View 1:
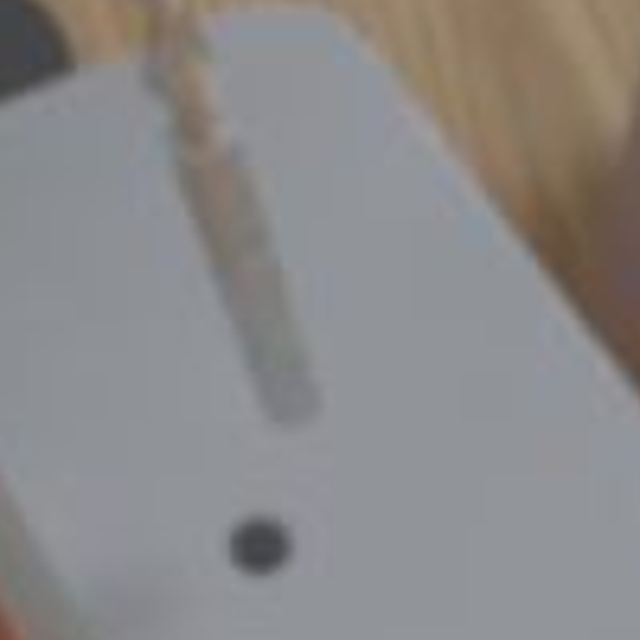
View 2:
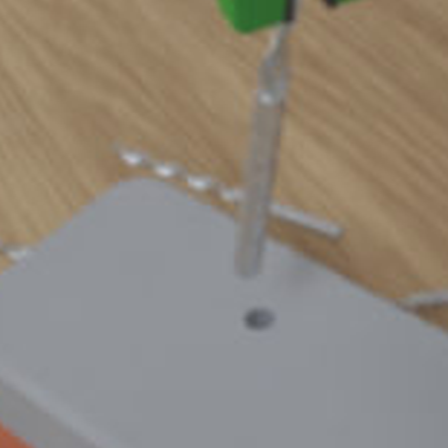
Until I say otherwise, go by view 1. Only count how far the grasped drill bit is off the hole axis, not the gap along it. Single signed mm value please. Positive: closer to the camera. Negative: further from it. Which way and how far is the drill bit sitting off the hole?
-2.8
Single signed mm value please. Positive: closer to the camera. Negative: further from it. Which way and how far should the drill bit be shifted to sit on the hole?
2.8
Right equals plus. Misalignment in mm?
2.0 mm
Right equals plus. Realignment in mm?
-2.0 mm
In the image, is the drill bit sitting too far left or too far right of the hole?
Right
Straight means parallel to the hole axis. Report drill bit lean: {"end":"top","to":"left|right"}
{"end":"top","to":"left"}
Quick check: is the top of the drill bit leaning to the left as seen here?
Yes.
